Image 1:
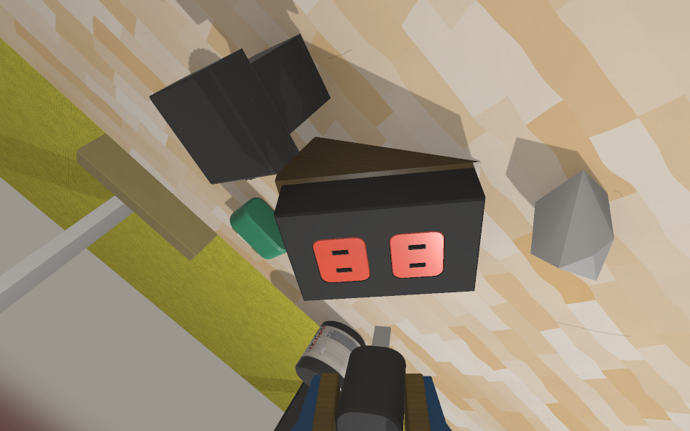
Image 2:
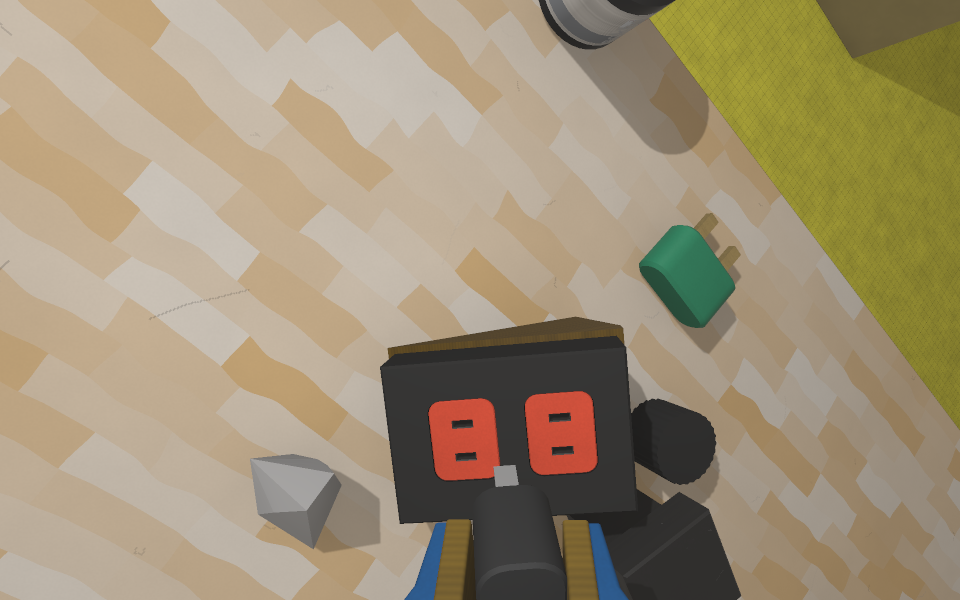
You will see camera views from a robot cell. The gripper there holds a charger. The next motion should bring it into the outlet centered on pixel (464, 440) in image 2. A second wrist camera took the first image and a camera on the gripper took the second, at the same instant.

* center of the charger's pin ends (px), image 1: (383, 339)
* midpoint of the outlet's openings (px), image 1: (417, 256)
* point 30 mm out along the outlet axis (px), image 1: (424, 309)
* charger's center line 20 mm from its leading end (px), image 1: (377, 380)
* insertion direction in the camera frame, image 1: [0.03, -0.66, 0.75]
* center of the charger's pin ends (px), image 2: (505, 484)
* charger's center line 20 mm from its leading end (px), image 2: (512, 537)
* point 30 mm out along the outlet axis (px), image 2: (452, 476)
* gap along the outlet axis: 41.6 mm
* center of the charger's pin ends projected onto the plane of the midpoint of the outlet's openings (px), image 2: (510, 432)
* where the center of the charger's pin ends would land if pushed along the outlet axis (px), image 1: (380, 261)

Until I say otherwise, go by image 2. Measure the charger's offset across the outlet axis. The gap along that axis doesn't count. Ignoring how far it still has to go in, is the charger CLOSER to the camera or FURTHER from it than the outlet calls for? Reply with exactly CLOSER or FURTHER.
CLOSER

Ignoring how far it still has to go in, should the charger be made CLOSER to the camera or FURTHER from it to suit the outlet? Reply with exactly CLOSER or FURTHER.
FURTHER

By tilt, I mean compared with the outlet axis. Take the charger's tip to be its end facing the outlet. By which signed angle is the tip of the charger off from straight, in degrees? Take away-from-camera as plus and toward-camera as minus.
-12°

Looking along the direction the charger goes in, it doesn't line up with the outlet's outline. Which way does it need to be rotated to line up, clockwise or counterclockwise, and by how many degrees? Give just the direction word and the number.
counterclockwise 4

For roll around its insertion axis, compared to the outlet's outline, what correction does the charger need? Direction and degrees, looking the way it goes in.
Counterclockwise 4°

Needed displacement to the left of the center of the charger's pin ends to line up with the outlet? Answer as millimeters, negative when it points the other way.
16.2

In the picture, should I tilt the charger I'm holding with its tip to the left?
No

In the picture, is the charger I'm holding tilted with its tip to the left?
Yes
